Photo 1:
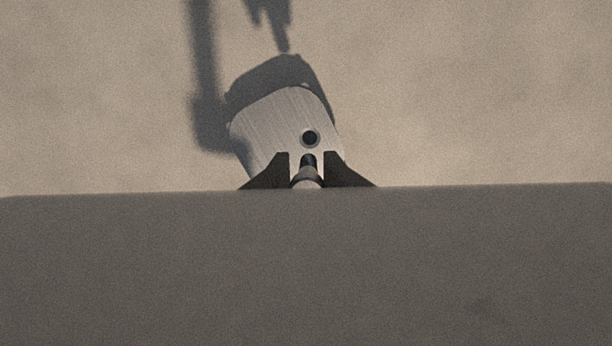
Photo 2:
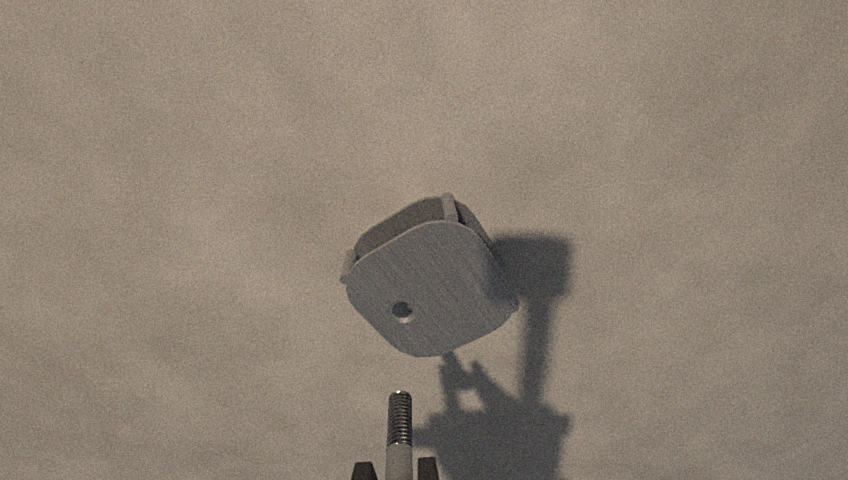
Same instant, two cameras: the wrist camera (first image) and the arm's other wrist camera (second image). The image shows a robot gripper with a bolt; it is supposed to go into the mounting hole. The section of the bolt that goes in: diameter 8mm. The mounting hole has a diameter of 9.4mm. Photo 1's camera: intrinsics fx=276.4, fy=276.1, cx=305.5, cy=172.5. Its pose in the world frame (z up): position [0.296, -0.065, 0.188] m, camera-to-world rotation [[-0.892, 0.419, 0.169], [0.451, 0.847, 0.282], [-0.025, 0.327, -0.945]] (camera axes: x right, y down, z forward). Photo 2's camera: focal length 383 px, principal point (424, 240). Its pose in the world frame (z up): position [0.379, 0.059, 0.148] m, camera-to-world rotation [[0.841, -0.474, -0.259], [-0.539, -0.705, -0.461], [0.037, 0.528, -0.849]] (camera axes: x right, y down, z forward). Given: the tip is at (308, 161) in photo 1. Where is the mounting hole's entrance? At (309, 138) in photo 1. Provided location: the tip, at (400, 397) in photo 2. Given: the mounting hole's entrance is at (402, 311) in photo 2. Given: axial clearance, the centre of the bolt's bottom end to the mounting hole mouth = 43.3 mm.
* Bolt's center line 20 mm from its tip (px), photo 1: (307, 176)
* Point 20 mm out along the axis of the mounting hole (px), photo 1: (309, 146)
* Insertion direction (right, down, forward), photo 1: [0.02, -0.33, 0.94]
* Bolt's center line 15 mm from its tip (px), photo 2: (399, 440)
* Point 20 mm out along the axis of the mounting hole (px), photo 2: (402, 347)
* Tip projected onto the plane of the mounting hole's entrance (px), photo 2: (402, 309)
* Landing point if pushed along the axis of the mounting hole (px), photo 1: (309, 140)
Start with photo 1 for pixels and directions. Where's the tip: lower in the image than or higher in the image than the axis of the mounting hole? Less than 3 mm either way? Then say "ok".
ok
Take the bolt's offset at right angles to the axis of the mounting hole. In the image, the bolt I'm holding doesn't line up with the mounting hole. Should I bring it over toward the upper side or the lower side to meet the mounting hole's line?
upper
